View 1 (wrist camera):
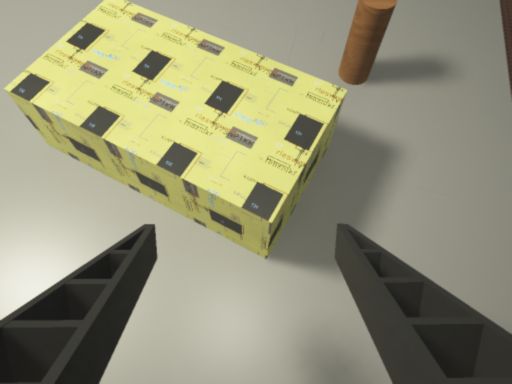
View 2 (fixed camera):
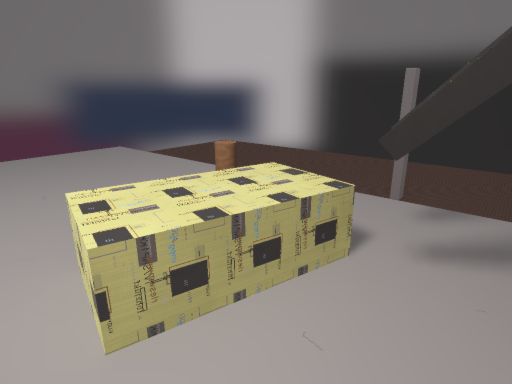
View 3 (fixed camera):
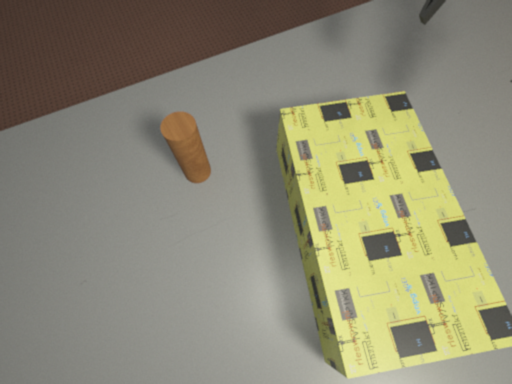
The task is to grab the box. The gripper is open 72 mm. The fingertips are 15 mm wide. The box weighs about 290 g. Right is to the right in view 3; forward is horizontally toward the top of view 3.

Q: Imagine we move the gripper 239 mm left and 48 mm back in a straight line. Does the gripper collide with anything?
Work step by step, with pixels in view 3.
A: Path of the gripper's tip: [465, 48] to [113, 106]
Height above the table: 96 mm to 96 mm
Nothing is in the way.
Answer: No
